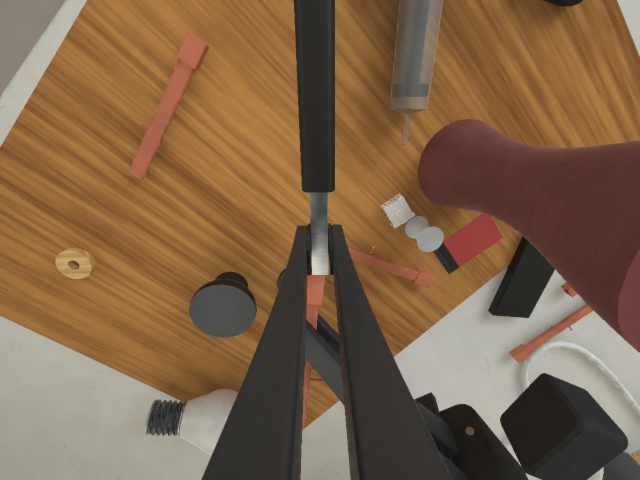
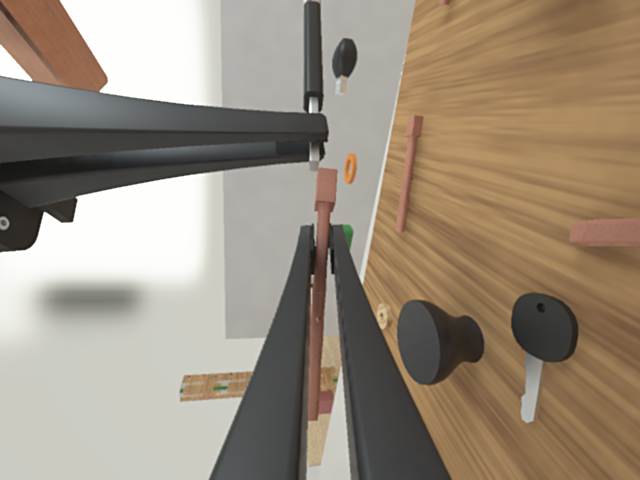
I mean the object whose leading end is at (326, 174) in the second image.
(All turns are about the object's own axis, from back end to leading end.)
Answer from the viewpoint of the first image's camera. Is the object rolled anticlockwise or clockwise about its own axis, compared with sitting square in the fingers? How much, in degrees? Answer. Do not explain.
Anticlockwise, 5°
